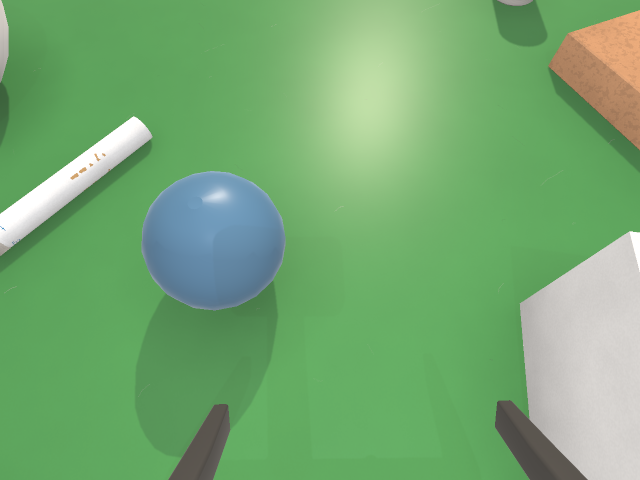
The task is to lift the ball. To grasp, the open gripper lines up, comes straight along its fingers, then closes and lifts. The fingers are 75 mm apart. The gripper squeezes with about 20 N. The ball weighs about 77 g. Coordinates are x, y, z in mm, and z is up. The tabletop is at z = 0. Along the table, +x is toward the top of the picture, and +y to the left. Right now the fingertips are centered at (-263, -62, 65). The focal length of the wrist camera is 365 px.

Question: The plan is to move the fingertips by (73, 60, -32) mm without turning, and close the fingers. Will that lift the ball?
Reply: Yes.

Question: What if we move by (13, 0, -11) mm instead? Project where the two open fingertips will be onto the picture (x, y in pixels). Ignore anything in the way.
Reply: (243, 375) and (473, 371)

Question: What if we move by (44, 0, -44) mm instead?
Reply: (264, 312) and (433, 309)

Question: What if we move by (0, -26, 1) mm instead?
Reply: (321, 417) and (593, 414)

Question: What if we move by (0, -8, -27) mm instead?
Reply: (269, 419) and (485, 416)

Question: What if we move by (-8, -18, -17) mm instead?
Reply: (297, 449) and (538, 446)

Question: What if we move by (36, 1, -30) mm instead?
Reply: (254, 320) and (441, 317)

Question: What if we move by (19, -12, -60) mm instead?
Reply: (292, 375) and (459, 373)

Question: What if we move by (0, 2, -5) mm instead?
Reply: (225, 418) and (479, 415)
